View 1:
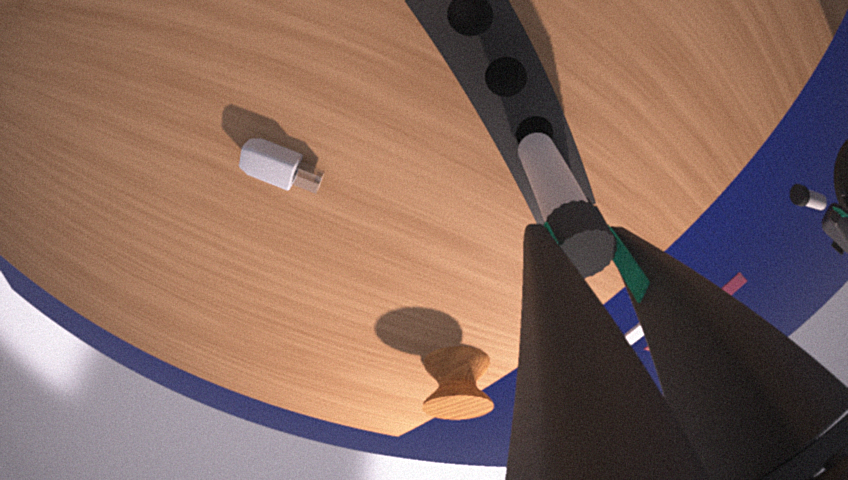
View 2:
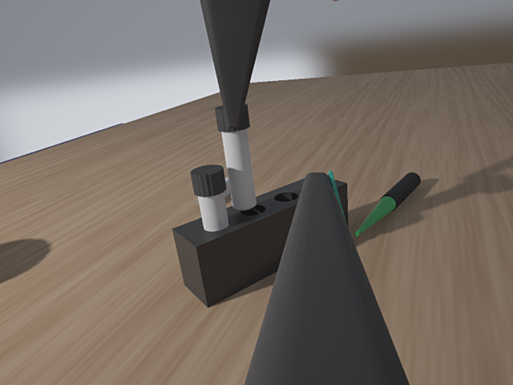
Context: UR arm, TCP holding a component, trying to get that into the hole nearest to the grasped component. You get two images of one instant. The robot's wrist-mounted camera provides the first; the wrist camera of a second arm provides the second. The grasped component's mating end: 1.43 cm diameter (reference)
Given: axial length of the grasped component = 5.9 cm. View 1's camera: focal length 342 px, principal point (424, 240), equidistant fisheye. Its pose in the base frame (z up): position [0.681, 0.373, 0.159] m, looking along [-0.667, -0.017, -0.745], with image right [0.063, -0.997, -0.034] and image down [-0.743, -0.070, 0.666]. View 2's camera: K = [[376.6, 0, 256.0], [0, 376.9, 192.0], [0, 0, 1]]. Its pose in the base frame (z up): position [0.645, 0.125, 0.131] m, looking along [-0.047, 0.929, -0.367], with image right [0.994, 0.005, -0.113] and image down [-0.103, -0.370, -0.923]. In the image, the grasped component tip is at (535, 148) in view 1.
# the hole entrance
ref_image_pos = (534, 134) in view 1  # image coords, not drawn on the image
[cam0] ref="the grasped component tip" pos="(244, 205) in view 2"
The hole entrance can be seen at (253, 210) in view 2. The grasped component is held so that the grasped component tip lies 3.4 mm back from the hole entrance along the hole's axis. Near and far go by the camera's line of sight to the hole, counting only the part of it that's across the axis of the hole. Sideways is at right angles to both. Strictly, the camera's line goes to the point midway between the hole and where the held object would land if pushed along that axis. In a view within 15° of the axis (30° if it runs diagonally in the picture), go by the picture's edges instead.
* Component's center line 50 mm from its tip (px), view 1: (575, 233)
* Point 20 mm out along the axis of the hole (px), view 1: (548, 158)
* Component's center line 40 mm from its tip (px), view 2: (235, 140)
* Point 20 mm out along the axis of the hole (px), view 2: (249, 178)
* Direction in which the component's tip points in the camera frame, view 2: [0.11, 0.92, 0.37]
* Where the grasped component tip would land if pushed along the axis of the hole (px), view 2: (245, 211)
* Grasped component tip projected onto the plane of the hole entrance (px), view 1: (533, 144)

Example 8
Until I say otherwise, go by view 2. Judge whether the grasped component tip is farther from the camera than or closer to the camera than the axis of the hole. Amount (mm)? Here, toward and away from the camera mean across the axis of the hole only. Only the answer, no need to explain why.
Closer, 0.1 mm
